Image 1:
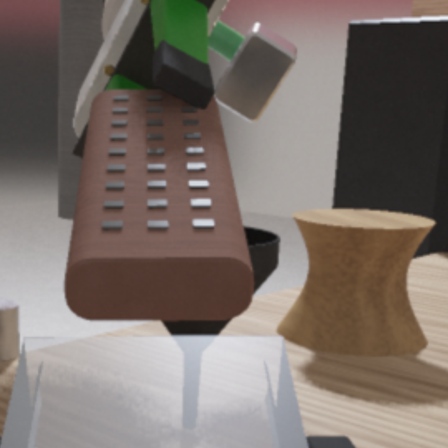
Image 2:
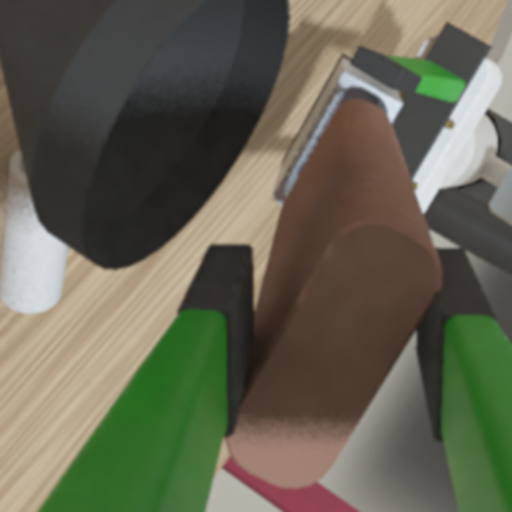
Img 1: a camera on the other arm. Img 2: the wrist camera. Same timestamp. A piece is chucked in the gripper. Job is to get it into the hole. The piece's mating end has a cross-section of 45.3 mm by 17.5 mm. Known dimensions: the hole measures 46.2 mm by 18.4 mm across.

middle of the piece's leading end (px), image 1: [158, 291]
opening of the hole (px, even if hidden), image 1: [152, 381]
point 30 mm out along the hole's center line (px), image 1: [152, 303]
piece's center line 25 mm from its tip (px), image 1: [157, 242]
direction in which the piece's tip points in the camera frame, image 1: [-0.02, 0.56, -0.83]
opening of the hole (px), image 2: [335, 152]
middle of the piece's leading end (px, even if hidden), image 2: [335, 171]
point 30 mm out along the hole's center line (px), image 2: [335, 172]
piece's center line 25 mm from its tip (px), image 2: [334, 193]
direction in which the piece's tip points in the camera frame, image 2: [0.04, -0.18, 0.98]
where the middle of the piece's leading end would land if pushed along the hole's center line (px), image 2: [335, 147]
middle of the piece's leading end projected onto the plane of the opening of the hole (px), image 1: [160, 385]

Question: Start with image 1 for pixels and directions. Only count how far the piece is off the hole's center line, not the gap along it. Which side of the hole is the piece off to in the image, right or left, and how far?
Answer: Right, 1.5 mm

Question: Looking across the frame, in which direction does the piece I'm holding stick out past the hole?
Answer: To the right.

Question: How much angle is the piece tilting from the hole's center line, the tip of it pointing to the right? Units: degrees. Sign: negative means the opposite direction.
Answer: 0

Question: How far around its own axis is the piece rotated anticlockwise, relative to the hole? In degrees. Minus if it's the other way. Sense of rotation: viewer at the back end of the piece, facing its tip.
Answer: 0

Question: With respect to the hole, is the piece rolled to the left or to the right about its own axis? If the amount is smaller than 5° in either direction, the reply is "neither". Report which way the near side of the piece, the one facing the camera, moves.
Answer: neither

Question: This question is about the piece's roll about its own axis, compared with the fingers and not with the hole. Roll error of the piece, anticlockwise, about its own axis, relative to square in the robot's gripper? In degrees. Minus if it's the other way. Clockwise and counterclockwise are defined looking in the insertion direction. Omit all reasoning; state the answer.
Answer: -29

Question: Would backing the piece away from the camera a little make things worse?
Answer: Yes

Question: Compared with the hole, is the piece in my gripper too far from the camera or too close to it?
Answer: It's too far from the camera.

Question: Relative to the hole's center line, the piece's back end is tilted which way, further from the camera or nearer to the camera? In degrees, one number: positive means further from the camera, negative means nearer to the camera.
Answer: 0
